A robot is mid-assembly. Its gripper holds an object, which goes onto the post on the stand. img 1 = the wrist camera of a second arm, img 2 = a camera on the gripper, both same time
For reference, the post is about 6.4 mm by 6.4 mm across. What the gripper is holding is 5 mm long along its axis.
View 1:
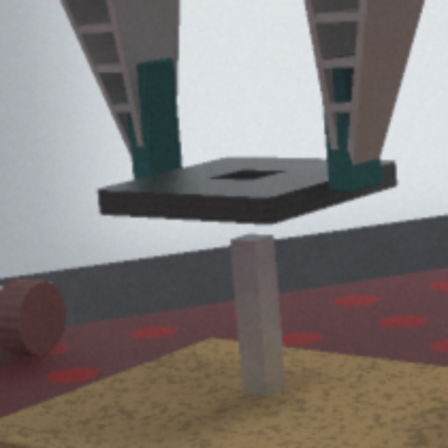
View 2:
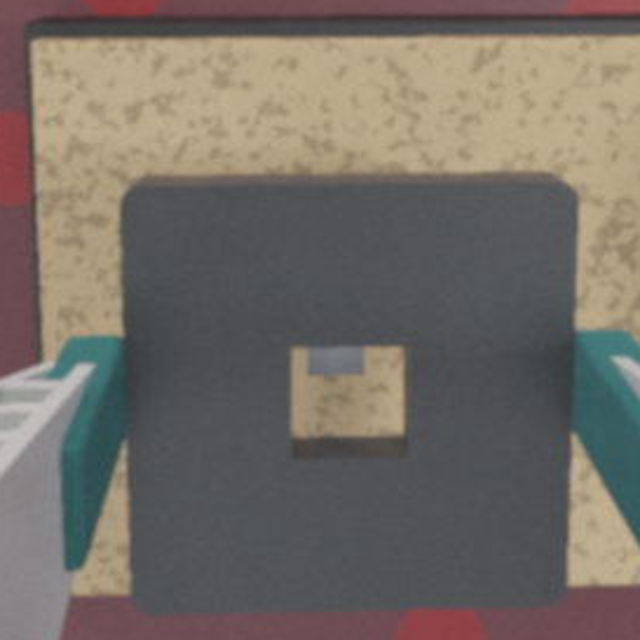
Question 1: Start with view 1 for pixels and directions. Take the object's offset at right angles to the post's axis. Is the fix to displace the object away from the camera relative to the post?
Yes

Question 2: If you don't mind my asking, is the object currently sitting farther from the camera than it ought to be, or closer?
closer

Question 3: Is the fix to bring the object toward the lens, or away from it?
Away from the lens, 1.3 mm.
